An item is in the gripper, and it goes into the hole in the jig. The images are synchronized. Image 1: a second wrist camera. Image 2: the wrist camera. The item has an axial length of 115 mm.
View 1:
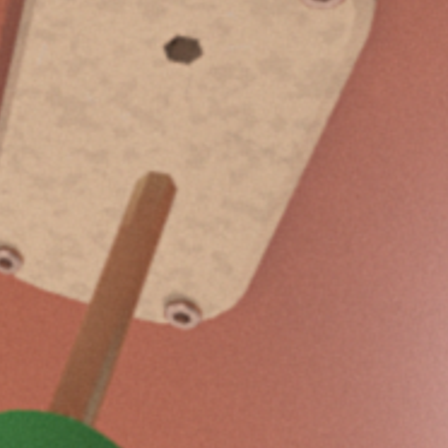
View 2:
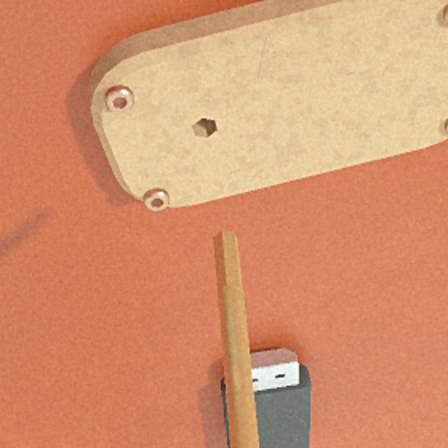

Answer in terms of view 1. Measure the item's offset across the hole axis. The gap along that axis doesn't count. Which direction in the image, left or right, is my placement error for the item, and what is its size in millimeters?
Right, 2 mm

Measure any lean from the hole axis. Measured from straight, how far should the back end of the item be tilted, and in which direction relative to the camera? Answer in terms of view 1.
5°, away from the camera

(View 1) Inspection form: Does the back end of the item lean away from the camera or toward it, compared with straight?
The back end leans 5° toward the camera.

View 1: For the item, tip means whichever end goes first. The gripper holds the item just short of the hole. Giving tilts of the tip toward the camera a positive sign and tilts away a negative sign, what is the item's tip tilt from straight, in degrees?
-5°
